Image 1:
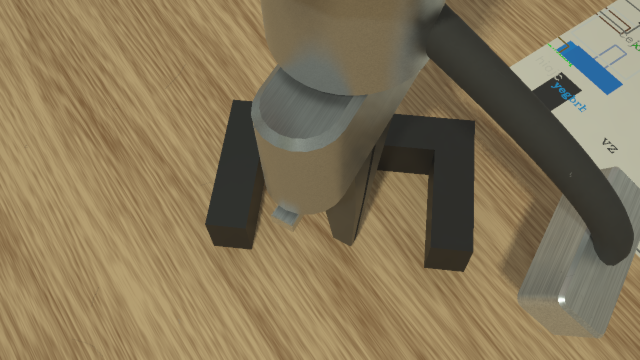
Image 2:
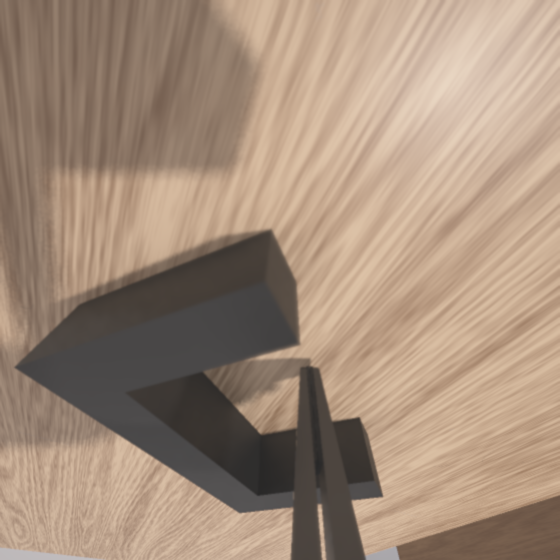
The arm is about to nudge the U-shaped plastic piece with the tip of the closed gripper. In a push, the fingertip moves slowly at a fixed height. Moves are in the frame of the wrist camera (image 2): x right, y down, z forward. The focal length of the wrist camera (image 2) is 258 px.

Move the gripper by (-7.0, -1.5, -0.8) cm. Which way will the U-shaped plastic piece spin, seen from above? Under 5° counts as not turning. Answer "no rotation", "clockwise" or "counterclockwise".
counterclockwise

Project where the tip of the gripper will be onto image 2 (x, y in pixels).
(128, 343)

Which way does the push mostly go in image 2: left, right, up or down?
left

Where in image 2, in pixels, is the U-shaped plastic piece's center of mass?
(229, 417)

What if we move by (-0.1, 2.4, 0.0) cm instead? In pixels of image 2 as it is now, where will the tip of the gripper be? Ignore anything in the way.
(307, 431)
